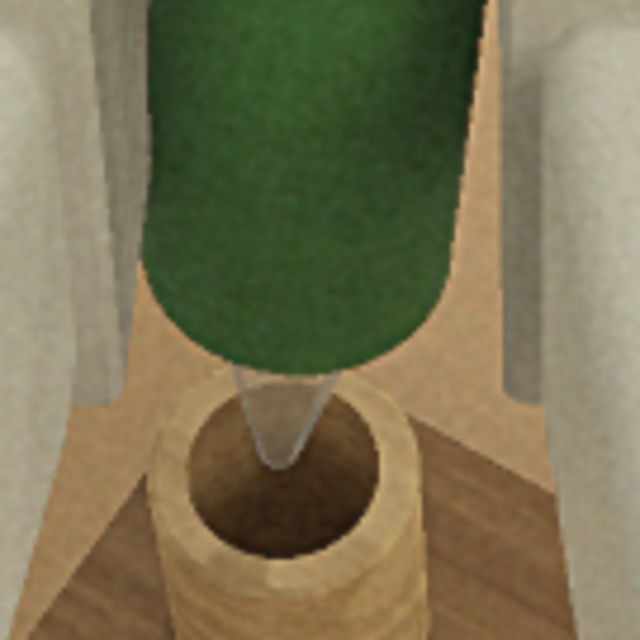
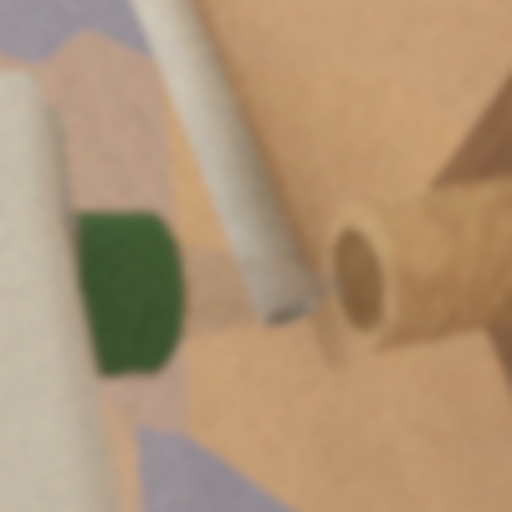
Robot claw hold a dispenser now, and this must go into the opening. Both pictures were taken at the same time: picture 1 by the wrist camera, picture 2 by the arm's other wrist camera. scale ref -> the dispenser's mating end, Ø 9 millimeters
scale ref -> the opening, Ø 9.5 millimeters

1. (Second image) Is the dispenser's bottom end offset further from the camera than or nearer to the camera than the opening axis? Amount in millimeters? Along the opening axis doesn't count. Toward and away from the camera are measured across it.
0.0 mm

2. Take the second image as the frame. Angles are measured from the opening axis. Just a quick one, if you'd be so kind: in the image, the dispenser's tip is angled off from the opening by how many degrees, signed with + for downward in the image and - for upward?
+8.4°

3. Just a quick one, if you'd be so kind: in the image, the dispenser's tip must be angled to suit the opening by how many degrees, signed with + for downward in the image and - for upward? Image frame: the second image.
-8.4°

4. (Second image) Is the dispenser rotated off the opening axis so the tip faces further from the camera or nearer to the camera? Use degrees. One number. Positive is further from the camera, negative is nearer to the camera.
-1.8

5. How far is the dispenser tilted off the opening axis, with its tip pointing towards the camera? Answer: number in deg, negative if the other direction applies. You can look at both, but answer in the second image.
1.8

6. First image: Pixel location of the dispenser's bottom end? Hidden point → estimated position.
[278, 452]

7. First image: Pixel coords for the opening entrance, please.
[283, 469]

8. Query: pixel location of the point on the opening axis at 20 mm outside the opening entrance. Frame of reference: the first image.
[258, 272]

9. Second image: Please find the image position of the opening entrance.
[357, 280]

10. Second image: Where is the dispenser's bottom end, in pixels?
[337, 286]

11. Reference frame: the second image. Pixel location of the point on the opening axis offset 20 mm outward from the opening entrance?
[150, 321]

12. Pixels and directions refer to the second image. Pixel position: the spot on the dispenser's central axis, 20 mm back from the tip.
[121, 293]

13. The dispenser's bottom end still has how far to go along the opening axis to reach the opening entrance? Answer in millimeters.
2.1 mm

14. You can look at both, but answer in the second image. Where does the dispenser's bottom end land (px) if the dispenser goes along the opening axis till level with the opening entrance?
[358, 282]

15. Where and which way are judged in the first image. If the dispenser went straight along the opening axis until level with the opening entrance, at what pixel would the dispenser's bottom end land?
[280, 471]

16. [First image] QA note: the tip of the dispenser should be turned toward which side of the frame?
Right

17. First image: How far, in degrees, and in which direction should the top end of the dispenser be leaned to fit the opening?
6.6° to the left
